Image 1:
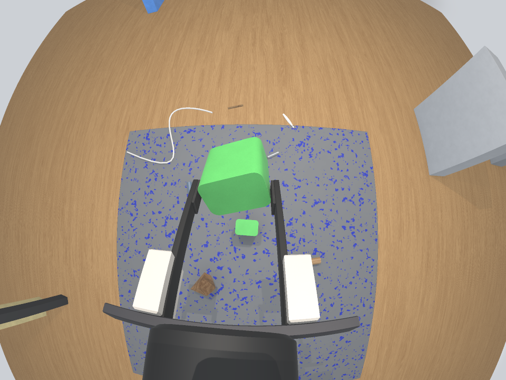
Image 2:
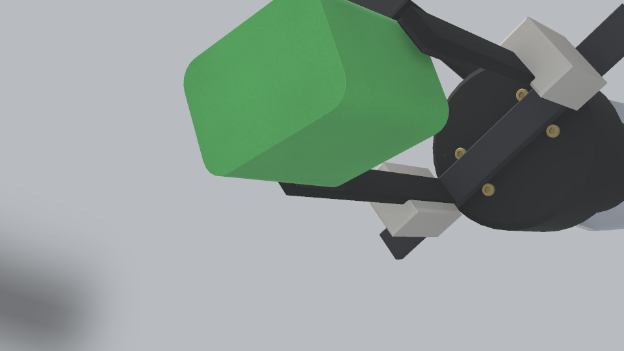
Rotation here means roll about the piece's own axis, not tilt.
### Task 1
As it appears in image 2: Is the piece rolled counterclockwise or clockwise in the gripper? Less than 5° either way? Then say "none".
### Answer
Clockwise

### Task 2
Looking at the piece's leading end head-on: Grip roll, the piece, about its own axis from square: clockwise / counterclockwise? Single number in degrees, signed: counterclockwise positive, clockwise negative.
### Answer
-17

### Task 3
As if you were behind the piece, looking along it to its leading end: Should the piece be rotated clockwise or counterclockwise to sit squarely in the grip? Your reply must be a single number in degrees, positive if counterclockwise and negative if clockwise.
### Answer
-17

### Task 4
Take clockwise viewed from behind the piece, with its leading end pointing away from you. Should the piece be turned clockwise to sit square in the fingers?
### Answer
Yes

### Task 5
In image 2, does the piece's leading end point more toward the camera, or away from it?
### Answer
Toward
